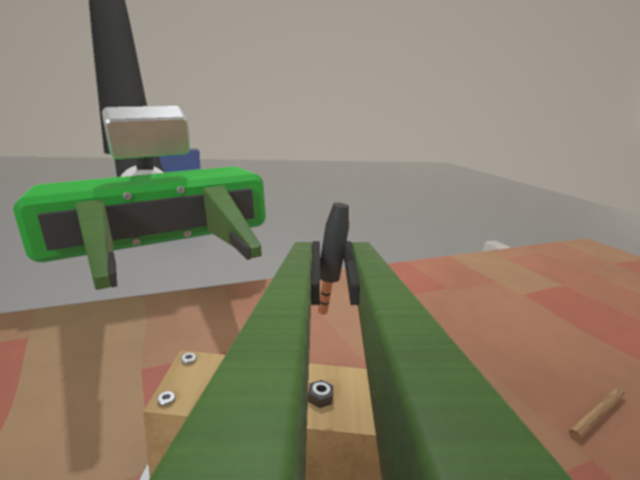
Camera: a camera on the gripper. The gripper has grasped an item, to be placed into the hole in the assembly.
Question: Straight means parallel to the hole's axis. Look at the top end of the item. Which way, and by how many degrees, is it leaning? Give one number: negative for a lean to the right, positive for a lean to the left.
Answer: -3°
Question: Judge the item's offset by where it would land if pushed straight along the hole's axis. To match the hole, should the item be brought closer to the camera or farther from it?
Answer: Closer
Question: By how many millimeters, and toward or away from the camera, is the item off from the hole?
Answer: 5.5 mm away from the camera.
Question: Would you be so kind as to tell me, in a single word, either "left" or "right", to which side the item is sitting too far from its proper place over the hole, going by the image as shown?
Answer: left
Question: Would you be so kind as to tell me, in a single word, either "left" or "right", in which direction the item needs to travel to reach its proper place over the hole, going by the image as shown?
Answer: right
